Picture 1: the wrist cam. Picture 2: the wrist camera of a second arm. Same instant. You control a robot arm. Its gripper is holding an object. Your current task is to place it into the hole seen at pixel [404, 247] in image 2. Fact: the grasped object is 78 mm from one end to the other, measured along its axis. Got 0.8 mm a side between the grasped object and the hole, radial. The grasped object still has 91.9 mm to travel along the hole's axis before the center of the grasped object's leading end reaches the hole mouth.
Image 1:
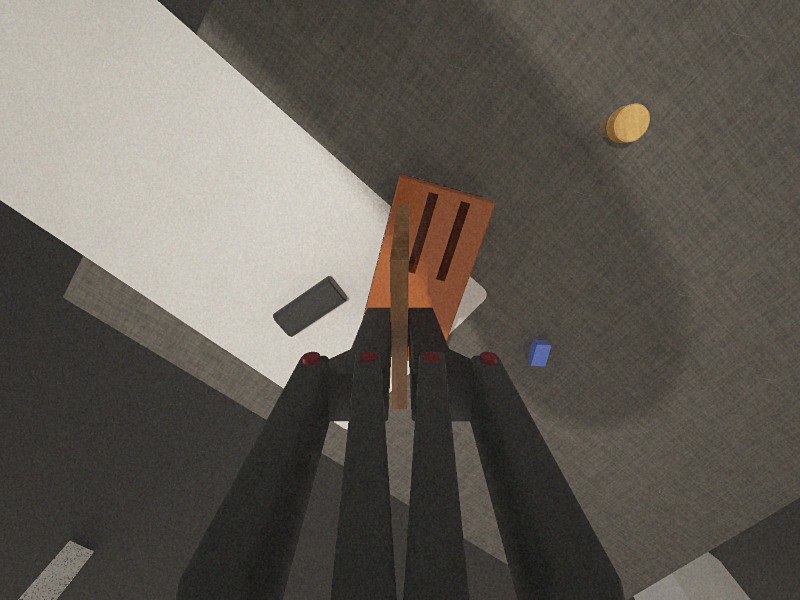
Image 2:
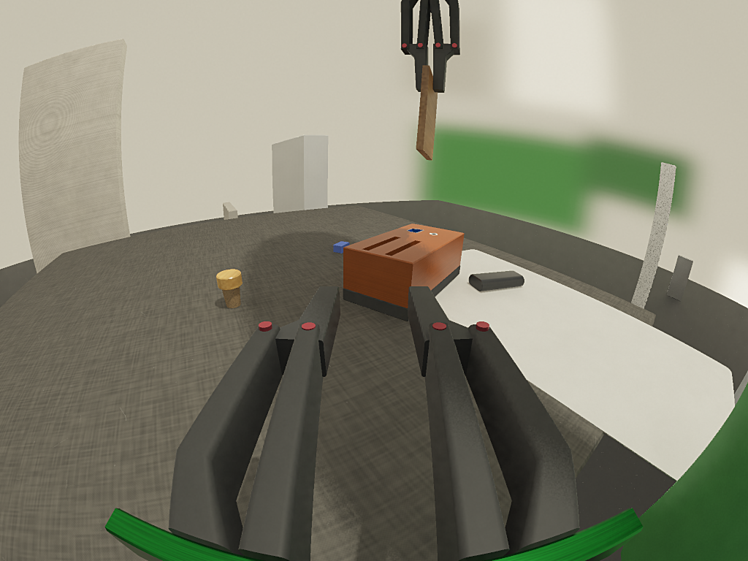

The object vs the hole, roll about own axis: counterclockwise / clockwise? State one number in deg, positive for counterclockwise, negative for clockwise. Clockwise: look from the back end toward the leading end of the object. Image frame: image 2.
15
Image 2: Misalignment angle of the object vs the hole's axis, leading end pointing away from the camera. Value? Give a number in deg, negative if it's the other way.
-6
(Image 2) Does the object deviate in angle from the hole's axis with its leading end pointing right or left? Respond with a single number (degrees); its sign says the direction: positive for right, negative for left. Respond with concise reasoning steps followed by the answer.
Leading end at (425, 155)
50 mm back along its center line: (429, 105)
If it were straight, that would be at (427, 103)
The difference has a component of 2.2 px right
At about 1.09 px/mm, that's 2.2 / 1.09 = 2.0 mm
Its back end leans asin(2.0 / 50) = 2° that way, so its leading end points left
=> -2
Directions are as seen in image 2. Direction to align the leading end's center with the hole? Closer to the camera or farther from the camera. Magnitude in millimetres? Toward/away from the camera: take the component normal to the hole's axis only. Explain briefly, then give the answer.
Leading end at (425, 155), hole at (404, 247)
Gap along the axis ≈ 91.9 mm
Pushed straight in, it lands at (418, 250)
Its miss has a component of 1.5 px closer to the camera
Scale that way ≈ 0.28 px/mm
Offset = 1.5 / 0.28 = 5.4 mm
=> Farther, 5.4 mm
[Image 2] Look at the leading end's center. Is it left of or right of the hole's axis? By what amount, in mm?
Right, 14.2 mm
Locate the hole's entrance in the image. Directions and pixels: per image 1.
(421, 234)
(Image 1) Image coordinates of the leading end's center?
(403, 261)
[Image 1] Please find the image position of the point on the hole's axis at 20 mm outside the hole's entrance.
(423, 239)
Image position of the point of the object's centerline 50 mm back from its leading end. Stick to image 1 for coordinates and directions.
(401, 305)
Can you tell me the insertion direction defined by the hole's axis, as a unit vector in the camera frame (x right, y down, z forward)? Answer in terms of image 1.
[0.01, -0.36, 0.93]
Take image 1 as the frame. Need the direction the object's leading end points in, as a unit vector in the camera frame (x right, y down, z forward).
[0.03, -0.47, 0.88]
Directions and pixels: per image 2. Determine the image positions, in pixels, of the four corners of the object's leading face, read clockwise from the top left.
(415, 149), (423, 149), (432, 160), (426, 159)
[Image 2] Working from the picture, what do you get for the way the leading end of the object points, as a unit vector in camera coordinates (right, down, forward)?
[-0.09, 0.95, 0.29]
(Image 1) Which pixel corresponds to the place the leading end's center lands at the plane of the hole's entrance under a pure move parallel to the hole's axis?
(402, 231)
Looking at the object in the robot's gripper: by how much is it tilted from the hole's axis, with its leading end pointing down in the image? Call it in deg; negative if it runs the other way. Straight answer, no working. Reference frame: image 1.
-7
